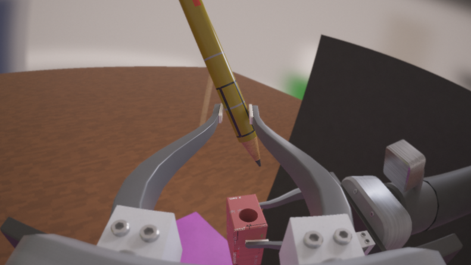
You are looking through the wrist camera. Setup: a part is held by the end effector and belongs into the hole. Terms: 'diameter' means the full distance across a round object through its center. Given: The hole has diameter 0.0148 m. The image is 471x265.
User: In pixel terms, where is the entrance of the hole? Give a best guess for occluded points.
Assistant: [248, 215]
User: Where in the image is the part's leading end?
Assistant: [260, 166]
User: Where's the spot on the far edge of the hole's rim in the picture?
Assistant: [249, 208]
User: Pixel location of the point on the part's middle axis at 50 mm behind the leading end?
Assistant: [230, 96]
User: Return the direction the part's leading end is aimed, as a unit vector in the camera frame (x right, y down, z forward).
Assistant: [0.38, 0.90, 0.21]
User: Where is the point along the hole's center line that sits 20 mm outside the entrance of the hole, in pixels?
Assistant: [249, 196]
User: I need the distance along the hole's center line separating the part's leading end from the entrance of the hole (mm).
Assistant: 46.1 mm
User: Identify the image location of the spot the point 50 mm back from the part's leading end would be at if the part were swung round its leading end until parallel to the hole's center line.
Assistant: [265, 93]
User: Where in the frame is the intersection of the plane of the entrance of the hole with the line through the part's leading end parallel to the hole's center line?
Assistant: [255, 213]
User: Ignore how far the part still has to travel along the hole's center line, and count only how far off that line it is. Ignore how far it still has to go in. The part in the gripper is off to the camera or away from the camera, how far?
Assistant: Away from the camera, 2.9 mm.
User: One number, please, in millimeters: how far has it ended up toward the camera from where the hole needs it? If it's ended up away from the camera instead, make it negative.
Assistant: -2.9 mm
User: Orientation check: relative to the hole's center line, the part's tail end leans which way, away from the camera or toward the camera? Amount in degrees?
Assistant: away, 7.6°
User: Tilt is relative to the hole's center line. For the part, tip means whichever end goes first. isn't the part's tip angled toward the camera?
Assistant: yes
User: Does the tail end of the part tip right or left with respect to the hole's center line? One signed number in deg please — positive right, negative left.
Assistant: -24.5
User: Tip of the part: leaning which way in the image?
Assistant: Right
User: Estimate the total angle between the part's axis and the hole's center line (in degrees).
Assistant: 25.6°
